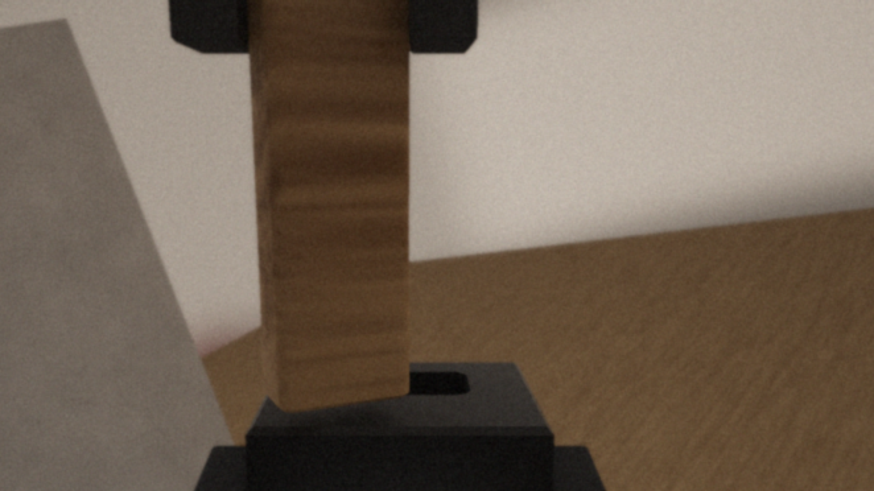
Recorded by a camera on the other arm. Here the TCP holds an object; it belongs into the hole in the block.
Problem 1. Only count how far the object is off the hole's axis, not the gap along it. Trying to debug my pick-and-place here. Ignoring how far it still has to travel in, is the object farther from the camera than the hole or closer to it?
Closer
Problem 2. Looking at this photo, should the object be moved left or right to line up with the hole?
It should be moved right.
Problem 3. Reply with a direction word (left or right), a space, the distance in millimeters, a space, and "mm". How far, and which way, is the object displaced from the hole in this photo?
left 10.7 mm
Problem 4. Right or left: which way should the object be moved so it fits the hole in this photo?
right
